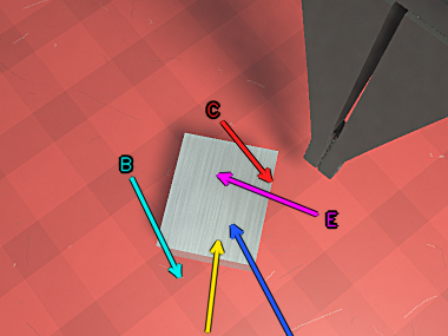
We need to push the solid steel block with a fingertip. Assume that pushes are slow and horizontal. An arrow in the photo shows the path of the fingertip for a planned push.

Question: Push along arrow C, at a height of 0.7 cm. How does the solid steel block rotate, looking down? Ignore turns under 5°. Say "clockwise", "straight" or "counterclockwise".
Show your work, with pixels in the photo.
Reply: The push goes from (222, 122) to (269, 180).
In the photo, it goes mostly down.
The center of mass is at (220, 206). Projected to the push's height, it's at (221, 210).
The push's line passes right of the center of mass.
Pushing down, right of the center of mass, turns it clockwise.
Answer: clockwise
